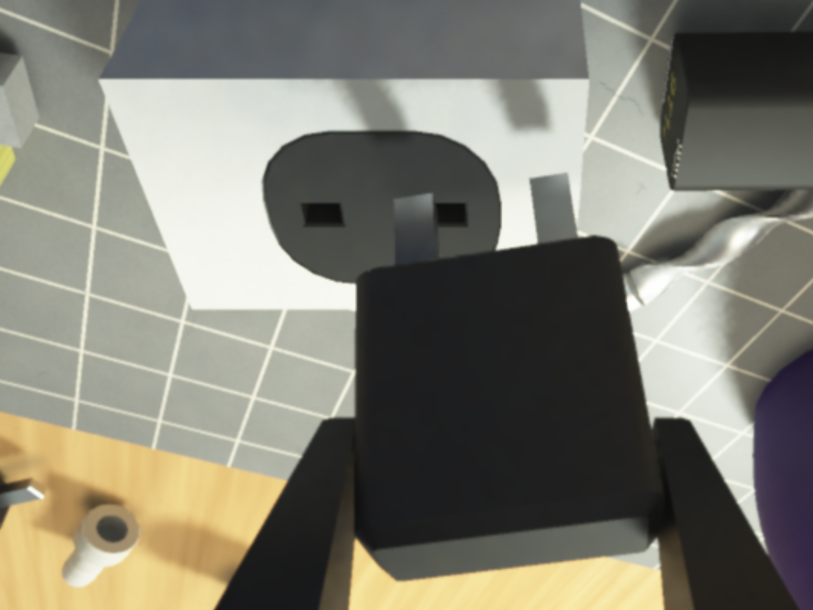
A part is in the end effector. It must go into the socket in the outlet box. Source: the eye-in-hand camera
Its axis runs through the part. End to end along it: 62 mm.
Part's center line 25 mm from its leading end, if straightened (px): [478, 299]
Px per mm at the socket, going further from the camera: 4.6

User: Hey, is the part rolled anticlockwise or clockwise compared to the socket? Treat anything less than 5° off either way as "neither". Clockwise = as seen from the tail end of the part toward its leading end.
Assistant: Anticlockwise

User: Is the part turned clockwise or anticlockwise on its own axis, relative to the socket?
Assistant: Anticlockwise
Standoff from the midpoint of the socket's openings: 6.8 mm

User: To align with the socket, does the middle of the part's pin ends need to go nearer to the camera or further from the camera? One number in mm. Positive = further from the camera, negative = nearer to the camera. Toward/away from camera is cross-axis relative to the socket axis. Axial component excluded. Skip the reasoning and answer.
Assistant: +12.2

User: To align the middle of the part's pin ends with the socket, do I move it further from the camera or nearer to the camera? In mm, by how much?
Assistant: Further, 12.2 mm

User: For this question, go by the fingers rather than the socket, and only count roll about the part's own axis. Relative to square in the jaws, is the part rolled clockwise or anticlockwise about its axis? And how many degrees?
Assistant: Anticlockwise, 7°
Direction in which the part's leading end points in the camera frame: [-0.08, -0.87, 0.48]
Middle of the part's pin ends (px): [481, 192]
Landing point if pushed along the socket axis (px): [482, 167]

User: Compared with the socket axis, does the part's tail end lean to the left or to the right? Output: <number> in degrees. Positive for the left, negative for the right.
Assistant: -6

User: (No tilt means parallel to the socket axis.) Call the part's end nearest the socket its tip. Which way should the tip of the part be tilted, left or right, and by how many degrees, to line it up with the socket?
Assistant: Right, 6 degrees

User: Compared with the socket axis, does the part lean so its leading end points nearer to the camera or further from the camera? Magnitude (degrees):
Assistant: Nearer, 8°

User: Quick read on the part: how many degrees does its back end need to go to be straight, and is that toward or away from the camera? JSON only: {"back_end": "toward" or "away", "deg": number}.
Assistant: {"back_end": "toward", "deg": 8}

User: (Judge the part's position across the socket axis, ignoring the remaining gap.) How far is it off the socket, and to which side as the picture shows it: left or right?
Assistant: 16.1 mm to the right

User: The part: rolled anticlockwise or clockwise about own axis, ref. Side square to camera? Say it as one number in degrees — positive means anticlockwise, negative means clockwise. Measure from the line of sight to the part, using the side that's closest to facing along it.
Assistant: +5
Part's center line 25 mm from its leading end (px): [493, 316]
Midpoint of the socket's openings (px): [383, 214]
